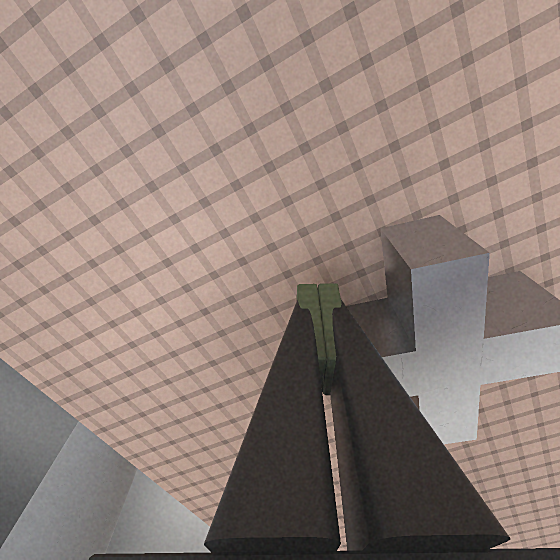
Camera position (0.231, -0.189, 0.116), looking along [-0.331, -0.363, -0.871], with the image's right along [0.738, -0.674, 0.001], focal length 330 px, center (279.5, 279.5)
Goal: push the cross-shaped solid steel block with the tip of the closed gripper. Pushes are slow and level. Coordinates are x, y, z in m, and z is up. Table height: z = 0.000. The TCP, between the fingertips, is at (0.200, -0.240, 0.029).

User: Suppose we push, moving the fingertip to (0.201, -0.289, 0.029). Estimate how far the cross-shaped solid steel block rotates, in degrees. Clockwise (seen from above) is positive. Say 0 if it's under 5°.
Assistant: -36
